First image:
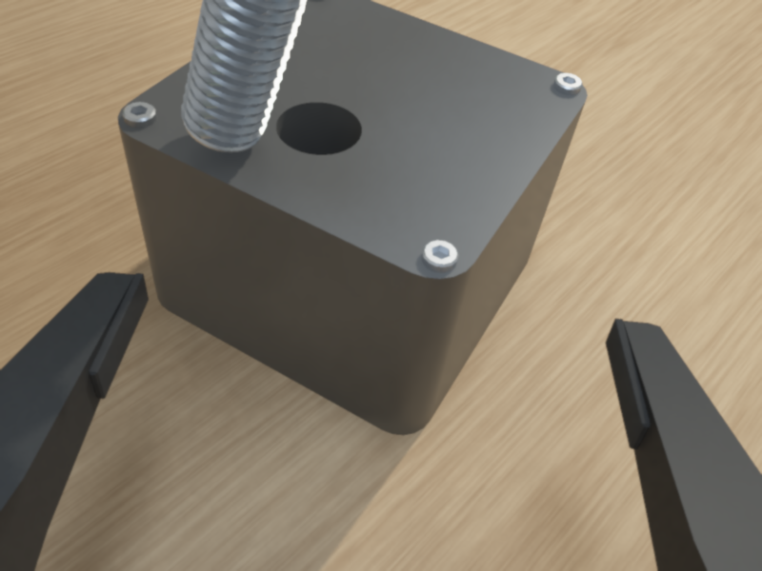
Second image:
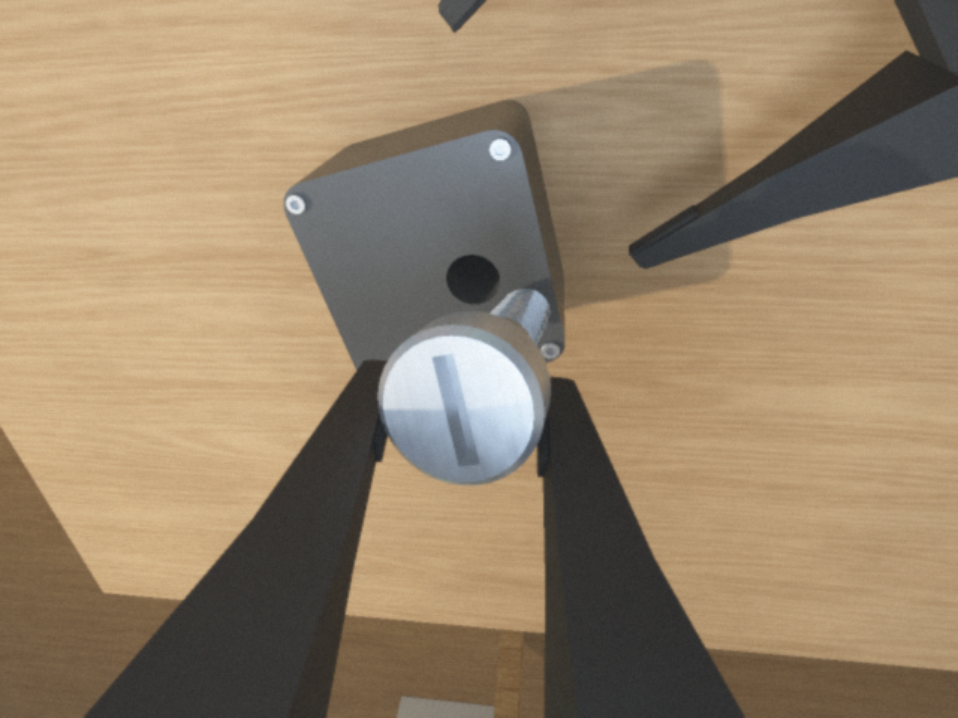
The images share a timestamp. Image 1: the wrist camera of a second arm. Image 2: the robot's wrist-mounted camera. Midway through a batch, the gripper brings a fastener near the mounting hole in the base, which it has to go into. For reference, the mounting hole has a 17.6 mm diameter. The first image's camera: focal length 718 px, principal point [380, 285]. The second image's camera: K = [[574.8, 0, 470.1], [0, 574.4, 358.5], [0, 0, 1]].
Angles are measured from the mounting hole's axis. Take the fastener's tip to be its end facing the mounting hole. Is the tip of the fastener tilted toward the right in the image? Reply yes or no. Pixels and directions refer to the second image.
yes
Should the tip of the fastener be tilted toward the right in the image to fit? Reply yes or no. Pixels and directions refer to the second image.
no
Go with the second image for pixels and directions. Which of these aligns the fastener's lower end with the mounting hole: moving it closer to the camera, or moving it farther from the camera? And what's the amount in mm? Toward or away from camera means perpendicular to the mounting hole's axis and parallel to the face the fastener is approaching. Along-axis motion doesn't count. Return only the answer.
Closer, 6 mm
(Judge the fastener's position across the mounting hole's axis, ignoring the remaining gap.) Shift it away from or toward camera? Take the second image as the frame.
Toward
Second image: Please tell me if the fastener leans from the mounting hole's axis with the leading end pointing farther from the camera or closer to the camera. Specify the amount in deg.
Farther, 15°
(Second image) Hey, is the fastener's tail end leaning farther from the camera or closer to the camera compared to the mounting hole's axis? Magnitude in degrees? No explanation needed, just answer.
Closer, 15°
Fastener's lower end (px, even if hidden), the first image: [222, 123]
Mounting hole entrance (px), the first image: [319, 127]
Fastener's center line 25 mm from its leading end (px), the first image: [249, 18]
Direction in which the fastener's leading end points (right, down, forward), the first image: [-0.35, 0.51, 0.78]
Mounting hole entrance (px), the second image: [473, 280]
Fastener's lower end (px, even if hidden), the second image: [525, 311]
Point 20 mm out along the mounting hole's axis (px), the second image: [464, 308]
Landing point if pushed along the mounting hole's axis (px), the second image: [526, 305]
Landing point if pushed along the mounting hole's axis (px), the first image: [224, 140]
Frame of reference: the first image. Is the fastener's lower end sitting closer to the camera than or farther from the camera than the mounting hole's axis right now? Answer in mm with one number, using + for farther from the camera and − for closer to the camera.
-4
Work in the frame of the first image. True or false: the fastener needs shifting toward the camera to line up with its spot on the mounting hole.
False
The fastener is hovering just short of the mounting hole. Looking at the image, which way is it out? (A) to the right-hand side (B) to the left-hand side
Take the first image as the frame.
B
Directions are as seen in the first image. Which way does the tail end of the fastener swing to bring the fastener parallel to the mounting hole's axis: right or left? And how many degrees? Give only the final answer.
Left, 15°
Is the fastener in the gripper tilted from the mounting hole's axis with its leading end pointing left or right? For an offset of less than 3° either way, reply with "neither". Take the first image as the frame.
Left
